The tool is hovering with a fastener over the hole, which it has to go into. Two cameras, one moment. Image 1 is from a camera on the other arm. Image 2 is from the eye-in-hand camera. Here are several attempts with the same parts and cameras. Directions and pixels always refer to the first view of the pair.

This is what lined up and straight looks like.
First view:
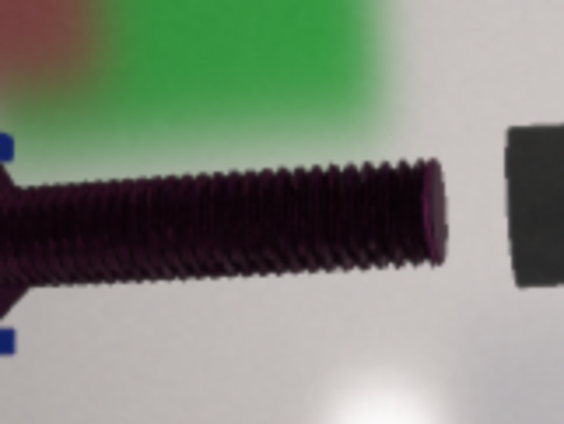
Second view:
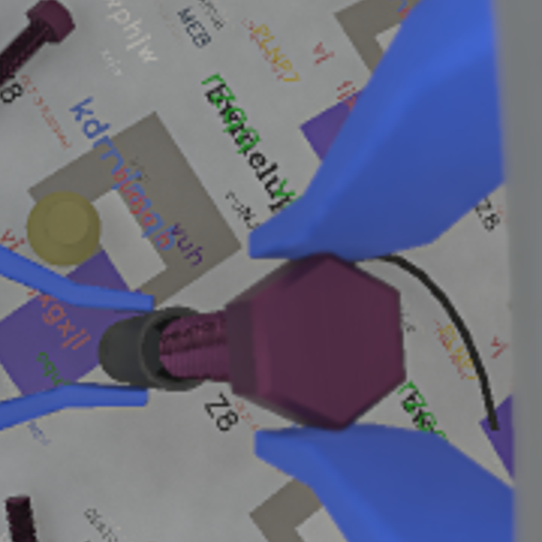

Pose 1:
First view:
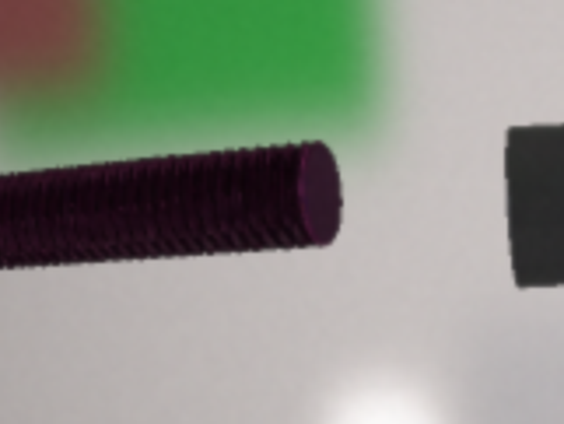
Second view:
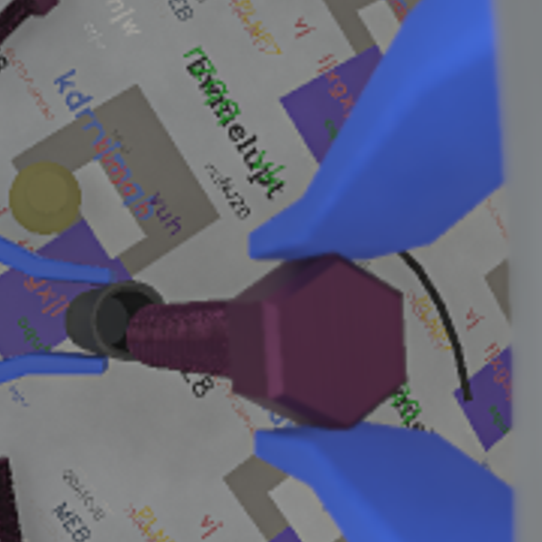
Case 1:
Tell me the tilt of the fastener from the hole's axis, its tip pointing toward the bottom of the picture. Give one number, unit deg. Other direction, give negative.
-1
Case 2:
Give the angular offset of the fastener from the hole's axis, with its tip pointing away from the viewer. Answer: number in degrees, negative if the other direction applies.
-6
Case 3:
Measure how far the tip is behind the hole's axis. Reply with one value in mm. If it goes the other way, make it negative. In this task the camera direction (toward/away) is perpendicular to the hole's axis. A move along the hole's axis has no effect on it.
1.6
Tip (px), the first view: (325, 193)
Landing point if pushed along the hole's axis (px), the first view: (511, 182)
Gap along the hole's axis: 27.5 mm

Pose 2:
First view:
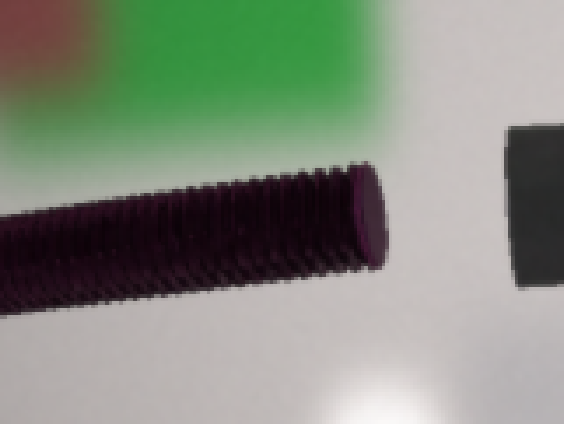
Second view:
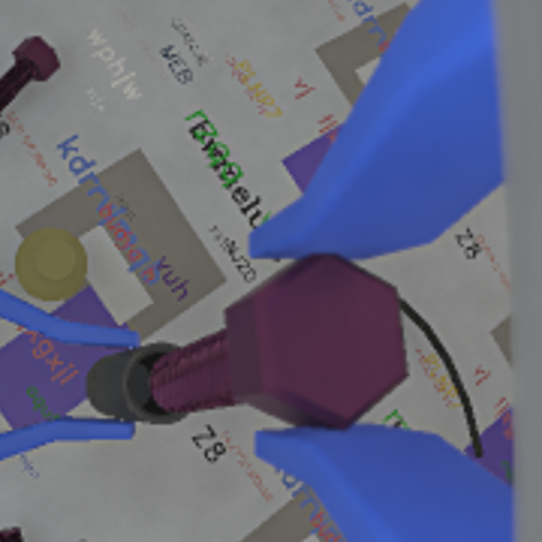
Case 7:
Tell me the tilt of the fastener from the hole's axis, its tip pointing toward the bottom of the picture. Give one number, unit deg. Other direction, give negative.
-4
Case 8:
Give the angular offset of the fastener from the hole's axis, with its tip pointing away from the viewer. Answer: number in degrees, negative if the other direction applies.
-1
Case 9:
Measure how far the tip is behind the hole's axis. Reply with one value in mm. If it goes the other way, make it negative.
-0.4
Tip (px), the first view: (376, 215)
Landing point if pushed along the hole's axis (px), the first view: (511, 207)
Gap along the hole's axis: 19.6 mm

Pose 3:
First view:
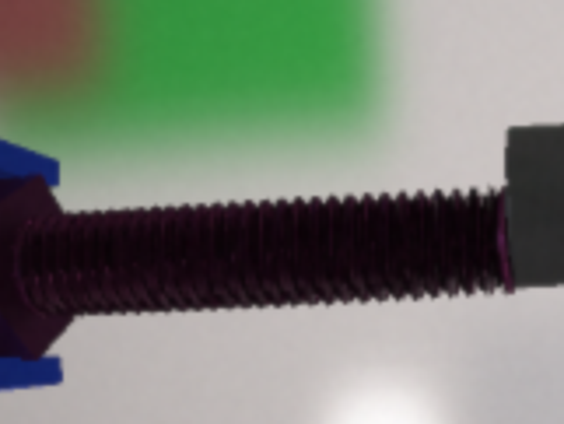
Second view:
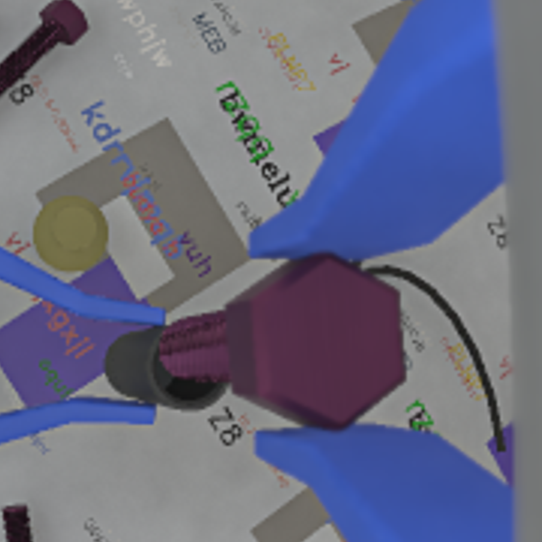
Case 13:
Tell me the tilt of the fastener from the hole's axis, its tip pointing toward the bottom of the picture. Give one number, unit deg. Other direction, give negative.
0
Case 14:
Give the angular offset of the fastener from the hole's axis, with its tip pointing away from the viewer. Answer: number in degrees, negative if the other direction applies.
0
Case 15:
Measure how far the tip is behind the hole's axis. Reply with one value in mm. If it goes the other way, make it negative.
-1.1
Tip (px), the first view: (512, 239)
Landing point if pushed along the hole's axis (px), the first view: (513, 239)
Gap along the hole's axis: 0.1 mm
